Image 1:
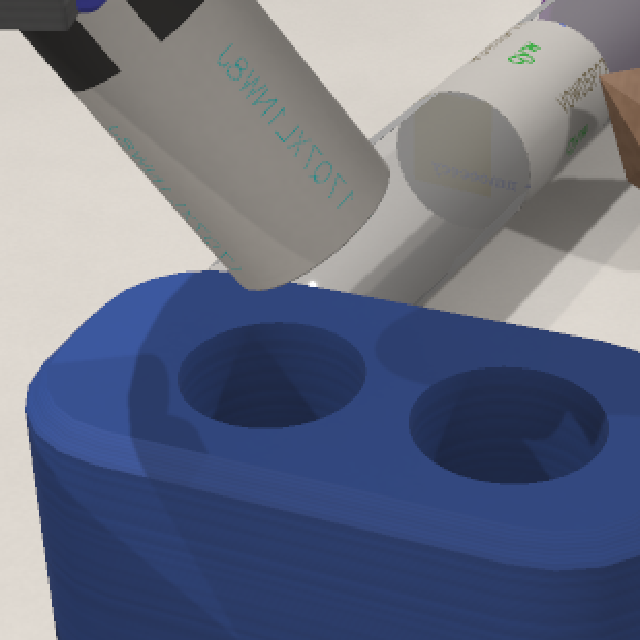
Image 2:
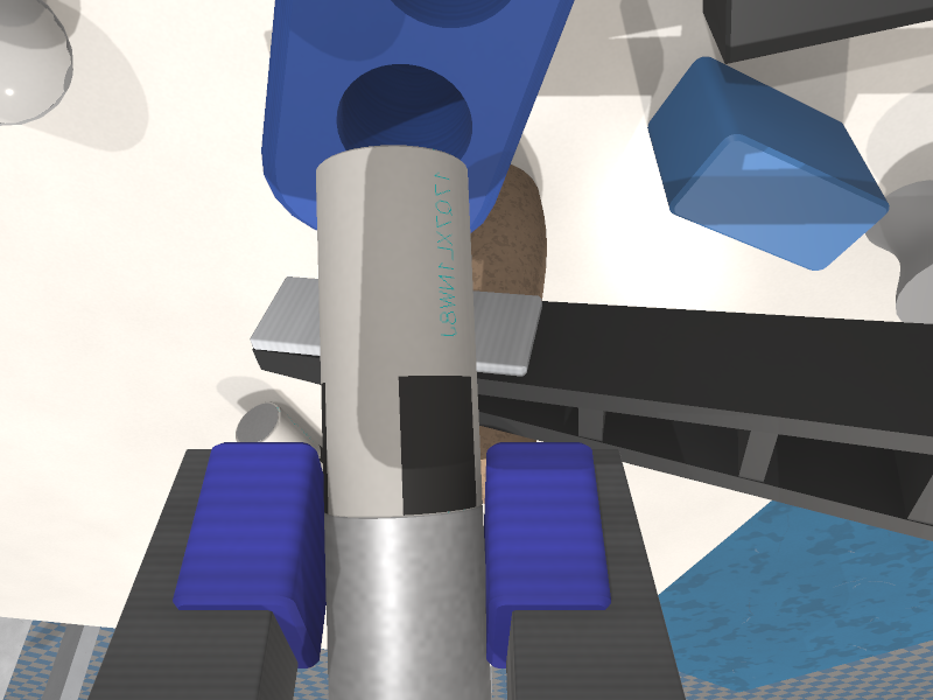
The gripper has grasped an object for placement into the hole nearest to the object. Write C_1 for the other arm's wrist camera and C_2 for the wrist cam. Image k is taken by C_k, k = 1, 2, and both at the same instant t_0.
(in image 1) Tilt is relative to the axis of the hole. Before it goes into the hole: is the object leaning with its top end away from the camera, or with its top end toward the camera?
away

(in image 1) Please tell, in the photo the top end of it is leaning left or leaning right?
left

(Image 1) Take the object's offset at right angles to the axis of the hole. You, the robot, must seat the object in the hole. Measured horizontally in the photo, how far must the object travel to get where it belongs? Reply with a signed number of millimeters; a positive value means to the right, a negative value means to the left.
-3.9 mm

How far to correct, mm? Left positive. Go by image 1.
3.9 mm

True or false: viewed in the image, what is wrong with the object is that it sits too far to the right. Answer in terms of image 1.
True
